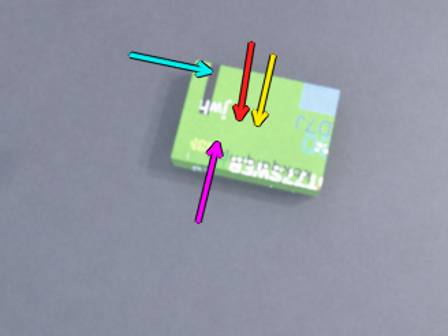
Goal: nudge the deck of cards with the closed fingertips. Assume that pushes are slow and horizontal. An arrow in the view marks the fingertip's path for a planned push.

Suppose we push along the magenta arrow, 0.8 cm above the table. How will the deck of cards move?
It slides, and turns clockwise by about 20° (seen from above).
